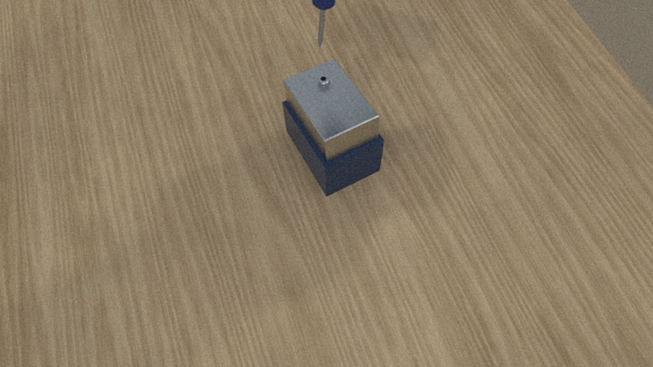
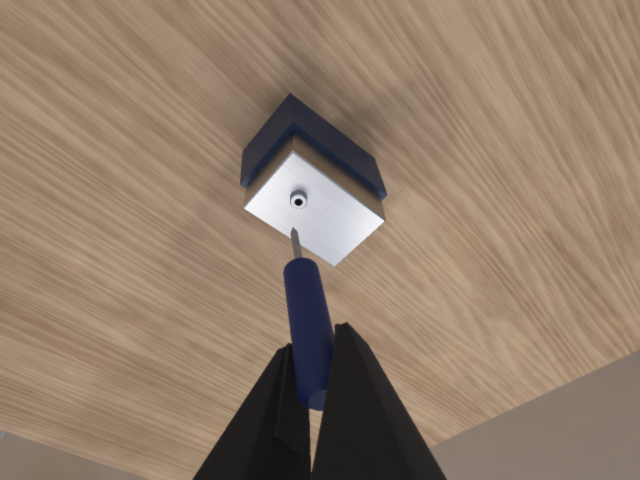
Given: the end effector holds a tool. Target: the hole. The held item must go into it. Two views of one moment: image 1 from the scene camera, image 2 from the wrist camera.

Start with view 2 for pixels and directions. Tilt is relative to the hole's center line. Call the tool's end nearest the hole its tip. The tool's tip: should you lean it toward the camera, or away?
toward

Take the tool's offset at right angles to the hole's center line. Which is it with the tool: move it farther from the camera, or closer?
Move it farther from the camera, 2.1 mm.

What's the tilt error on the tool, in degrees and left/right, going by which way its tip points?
6° left

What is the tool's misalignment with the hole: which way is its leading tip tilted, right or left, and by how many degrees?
Left, 6 degrees

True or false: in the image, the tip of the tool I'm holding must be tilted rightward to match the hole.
True

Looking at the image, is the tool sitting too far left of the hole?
Yes

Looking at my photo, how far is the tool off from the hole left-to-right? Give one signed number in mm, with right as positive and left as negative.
-1.8 mm
